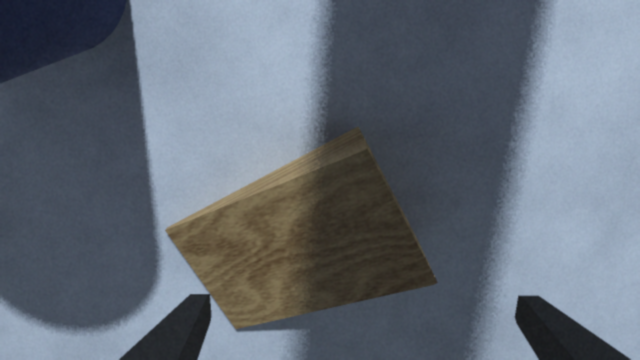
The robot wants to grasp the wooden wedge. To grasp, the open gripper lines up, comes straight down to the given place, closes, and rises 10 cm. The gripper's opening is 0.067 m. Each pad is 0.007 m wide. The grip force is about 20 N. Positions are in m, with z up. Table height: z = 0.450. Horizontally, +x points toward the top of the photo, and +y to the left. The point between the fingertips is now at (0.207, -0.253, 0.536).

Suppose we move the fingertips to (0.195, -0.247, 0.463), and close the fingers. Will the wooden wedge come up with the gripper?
No
